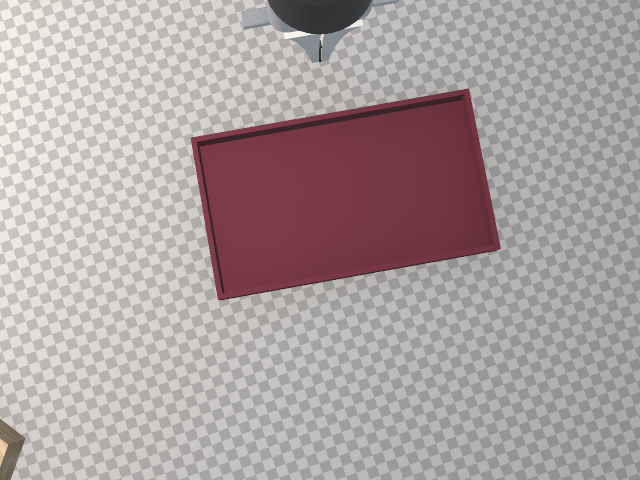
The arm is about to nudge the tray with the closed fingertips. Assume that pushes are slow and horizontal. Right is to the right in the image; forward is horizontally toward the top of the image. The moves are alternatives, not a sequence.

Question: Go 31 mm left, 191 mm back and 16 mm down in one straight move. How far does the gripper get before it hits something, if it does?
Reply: About 48 mm

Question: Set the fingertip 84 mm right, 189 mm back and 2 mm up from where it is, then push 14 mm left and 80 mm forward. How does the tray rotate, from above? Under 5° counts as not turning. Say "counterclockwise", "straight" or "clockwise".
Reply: counterclockwise

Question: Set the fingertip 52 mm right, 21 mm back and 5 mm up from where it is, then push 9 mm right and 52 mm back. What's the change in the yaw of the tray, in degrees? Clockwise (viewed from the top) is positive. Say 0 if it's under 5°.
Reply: 13

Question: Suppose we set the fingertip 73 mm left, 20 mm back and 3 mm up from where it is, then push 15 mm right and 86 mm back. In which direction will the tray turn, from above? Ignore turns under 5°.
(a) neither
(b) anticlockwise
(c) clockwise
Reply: b

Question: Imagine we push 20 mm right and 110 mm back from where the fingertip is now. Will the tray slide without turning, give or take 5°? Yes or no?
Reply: Yes

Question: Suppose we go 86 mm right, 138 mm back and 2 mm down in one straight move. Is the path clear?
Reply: No

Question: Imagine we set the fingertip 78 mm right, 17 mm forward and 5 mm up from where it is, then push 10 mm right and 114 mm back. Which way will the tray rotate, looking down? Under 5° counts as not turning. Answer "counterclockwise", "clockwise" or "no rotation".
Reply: clockwise

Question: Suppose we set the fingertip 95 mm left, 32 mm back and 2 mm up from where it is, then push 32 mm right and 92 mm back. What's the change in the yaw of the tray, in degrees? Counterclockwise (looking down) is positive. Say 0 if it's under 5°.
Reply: 23

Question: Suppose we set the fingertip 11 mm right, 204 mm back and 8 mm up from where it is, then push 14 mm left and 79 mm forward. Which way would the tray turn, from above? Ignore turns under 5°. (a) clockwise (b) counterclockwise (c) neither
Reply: a

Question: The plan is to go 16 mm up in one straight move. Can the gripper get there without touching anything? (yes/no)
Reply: yes

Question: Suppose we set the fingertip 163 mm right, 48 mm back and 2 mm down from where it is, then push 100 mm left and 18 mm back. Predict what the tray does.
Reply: It slides, and turns counterclockwise by about 10° (seen from above).

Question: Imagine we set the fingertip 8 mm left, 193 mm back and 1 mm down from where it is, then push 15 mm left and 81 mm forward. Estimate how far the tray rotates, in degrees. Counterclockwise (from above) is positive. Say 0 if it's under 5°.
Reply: -23
